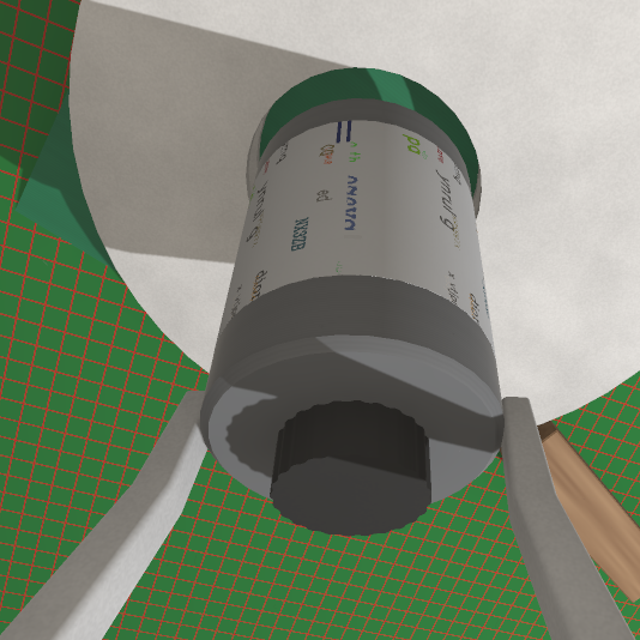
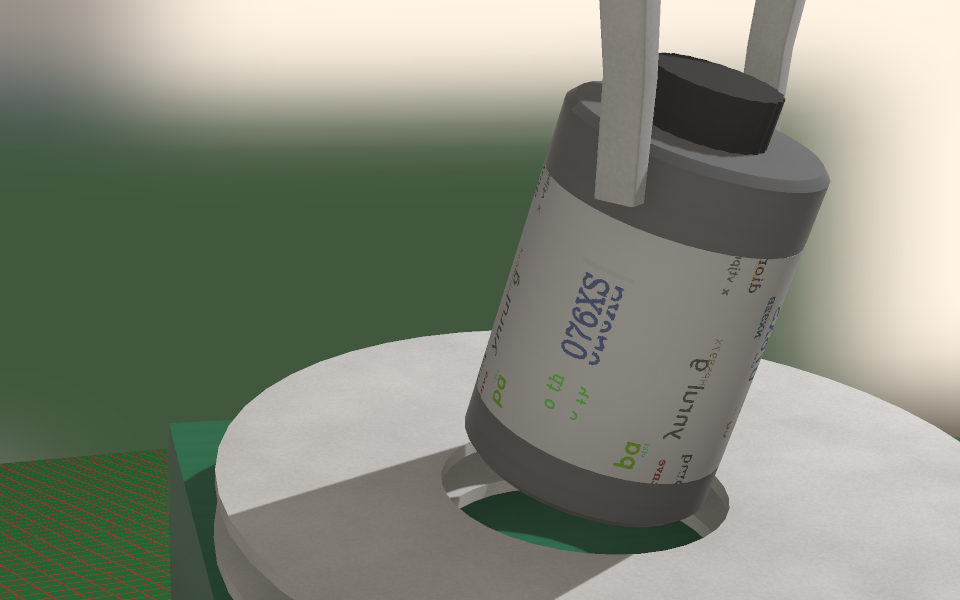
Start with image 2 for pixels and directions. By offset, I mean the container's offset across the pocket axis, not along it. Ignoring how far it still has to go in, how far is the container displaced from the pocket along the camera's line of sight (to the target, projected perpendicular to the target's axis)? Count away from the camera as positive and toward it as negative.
+1.3 mm
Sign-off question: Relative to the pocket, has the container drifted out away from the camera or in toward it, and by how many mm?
Out away from the camera, 1.3 mm
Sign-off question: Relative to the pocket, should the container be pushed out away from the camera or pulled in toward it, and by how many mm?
In toward the camera, 1.3 mm
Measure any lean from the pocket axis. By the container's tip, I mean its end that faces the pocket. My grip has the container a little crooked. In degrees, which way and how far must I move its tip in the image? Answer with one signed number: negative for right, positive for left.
-11.9°
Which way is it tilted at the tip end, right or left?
left
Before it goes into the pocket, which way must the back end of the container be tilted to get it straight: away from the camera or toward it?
The back end must be tilted 2.8° away from the camera.
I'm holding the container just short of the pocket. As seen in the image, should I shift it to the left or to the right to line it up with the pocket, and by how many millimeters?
To the right, 0.9 mm
